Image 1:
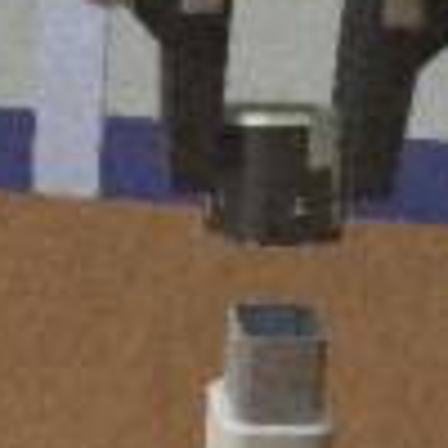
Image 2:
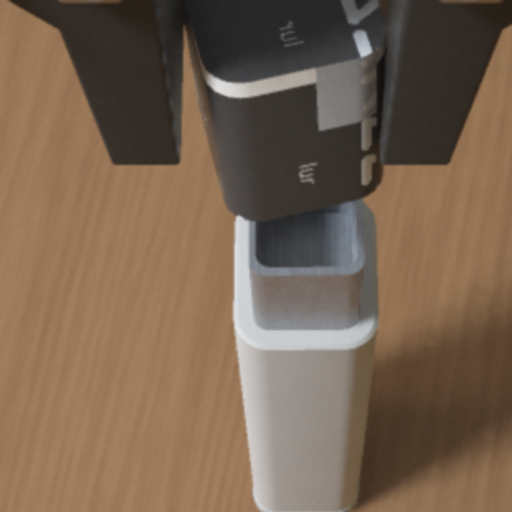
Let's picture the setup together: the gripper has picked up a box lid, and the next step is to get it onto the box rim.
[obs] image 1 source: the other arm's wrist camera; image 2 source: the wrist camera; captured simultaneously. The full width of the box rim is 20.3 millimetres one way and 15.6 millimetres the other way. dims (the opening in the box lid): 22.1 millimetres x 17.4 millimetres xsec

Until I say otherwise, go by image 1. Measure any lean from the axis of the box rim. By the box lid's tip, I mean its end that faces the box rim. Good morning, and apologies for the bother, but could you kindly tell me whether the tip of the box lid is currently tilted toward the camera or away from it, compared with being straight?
Toward
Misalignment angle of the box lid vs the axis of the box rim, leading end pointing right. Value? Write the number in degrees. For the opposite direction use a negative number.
4
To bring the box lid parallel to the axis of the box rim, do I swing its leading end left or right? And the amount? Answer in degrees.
left, 4 degrees
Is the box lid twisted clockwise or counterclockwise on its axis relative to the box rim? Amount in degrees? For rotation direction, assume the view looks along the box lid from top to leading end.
counterclockwise, 13 degrees
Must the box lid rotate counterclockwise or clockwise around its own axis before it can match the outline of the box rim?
clockwise
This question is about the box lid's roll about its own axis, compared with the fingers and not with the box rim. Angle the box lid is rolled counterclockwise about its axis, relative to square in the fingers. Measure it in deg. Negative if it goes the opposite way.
13
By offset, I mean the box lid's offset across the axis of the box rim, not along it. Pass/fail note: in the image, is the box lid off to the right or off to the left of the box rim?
Off to the left
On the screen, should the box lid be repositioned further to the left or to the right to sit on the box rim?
It should be repositioned further to the right.
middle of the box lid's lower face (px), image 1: [272, 233]
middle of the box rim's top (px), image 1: [277, 320]
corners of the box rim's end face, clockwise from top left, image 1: [227, 302], [309, 303], [330, 340], [243, 339]
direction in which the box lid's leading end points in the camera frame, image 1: [-0.02, 0.99, 0.17]
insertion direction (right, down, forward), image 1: [-0.08, 0.96, 0.26]
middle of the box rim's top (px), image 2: [306, 209]
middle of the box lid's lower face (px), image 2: [288, 135]
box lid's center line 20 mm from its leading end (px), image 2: [278, 8]
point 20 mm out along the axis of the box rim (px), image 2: [306, 118]
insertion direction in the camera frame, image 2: [0.02, 0.33, 0.94]
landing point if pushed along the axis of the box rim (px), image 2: [290, 208]
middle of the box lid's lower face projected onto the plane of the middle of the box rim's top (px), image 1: [265, 320]
